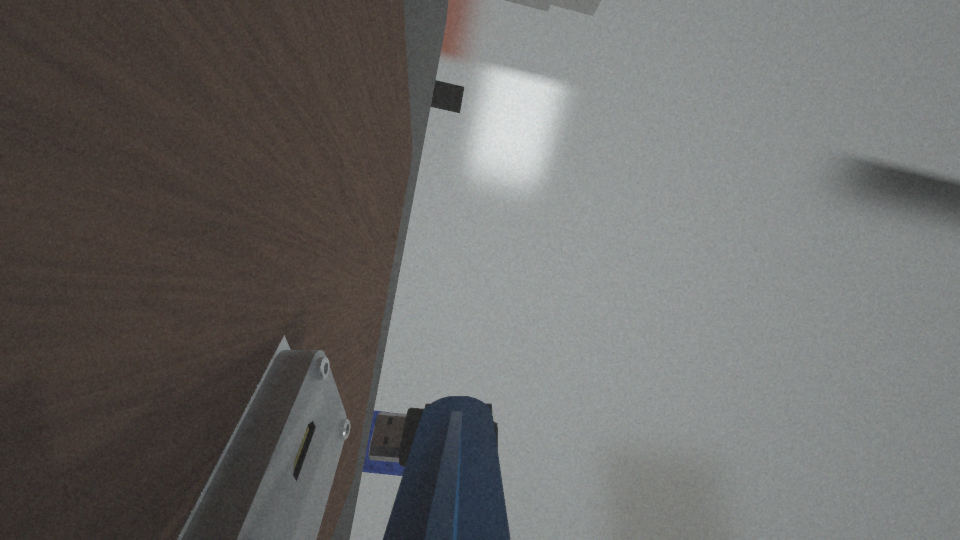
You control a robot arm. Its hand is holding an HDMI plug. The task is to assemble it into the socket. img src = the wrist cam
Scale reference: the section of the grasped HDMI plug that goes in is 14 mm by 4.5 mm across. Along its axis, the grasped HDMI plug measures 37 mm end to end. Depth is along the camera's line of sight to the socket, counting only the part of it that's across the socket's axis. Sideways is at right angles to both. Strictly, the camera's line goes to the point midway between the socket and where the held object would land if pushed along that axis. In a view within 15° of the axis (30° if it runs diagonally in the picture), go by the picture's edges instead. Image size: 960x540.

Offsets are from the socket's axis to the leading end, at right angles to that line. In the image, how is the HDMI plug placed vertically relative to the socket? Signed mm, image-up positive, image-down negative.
+3.7 mm
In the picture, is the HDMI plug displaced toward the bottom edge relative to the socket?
No
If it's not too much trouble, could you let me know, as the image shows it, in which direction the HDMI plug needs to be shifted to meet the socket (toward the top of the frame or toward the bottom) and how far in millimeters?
Toward the bottom of the frame, 3.7 mm
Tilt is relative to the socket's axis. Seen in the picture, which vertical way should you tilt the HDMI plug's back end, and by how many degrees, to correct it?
Up, 4°
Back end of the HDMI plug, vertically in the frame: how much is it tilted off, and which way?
4°, down
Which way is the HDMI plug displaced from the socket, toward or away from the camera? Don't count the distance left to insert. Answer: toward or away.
away
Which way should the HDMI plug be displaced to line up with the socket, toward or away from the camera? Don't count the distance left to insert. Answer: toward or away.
toward
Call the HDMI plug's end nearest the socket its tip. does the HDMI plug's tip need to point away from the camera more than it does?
yes
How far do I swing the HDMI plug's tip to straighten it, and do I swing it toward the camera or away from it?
4°, away from the camera
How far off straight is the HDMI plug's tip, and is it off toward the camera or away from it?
4°, toward the camera
